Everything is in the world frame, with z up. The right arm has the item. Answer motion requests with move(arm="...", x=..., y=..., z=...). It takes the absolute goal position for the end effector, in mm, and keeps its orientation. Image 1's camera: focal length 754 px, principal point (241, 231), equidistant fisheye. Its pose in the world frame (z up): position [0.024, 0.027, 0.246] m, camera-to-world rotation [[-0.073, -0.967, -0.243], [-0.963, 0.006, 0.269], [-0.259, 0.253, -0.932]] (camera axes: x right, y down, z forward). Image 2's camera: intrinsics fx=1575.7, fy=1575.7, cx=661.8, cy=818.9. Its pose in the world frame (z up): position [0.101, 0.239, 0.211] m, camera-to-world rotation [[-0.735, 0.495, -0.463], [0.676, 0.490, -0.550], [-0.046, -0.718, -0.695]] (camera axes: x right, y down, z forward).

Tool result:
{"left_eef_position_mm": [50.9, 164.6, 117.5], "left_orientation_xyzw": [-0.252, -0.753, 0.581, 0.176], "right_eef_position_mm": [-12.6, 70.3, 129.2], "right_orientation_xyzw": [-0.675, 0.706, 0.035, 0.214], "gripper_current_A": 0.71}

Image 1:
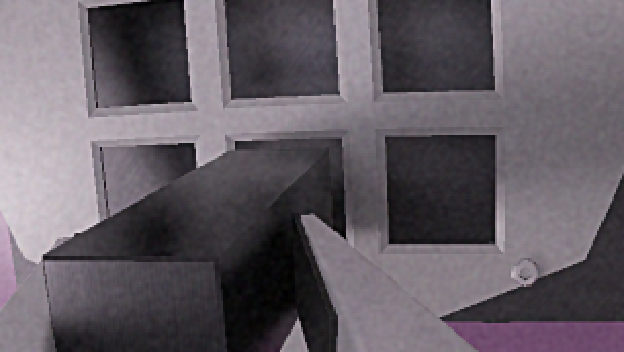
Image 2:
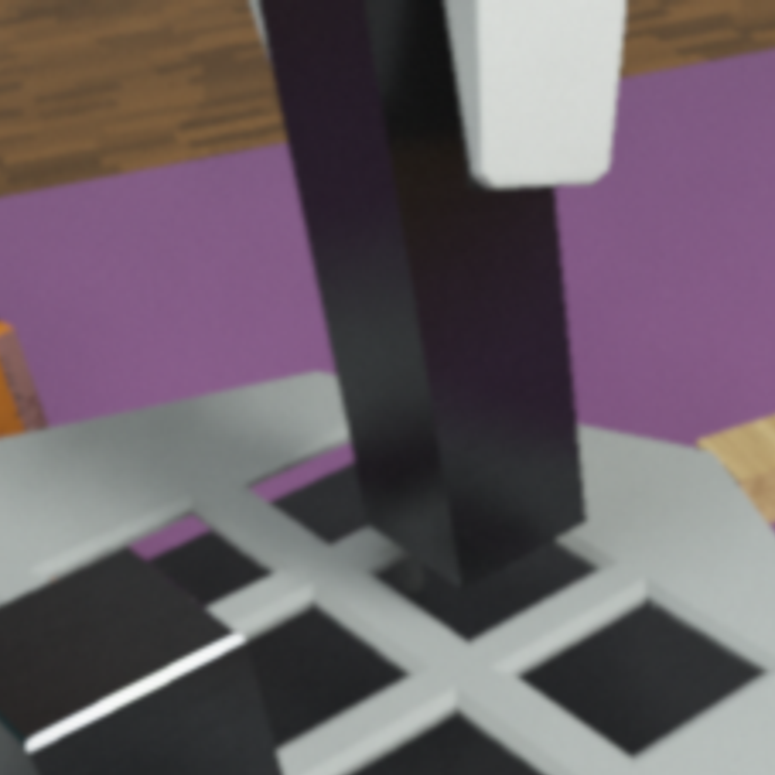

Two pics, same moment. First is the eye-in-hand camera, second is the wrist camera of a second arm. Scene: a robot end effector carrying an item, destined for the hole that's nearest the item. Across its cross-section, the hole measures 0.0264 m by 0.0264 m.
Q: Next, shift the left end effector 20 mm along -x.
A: move(arm="left", x=30.9, y=164.6, z=117.5)
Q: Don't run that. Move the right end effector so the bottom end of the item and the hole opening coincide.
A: move(arm="right", x=-12.8, y=69.9, z=122.0)
